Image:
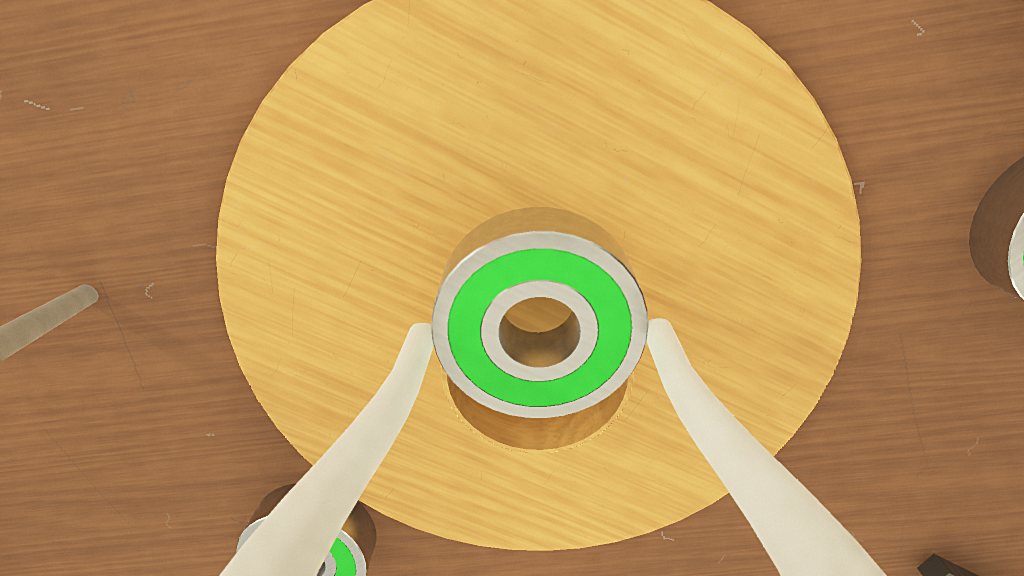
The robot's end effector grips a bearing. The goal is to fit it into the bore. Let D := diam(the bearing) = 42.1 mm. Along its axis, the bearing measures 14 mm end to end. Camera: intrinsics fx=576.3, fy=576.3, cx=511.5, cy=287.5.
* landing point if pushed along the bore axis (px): [537, 293]
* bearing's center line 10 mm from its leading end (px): [538, 323]
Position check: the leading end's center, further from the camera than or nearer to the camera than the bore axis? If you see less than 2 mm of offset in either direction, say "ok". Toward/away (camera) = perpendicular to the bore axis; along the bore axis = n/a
nearer
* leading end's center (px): [537, 300]
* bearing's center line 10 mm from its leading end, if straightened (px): [537, 321]
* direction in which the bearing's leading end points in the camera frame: [0.01, -0.45, 0.89]
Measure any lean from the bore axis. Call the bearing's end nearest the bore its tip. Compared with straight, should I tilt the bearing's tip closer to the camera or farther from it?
Farther from the camera.
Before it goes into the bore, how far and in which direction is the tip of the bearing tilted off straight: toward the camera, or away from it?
4° toward the camera
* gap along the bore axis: 3.7 mm
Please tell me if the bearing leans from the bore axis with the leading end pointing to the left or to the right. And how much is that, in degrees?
1° left
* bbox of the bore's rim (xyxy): [446, 293, 627, 449]
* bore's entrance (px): [537, 376]
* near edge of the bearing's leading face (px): [536, 207]
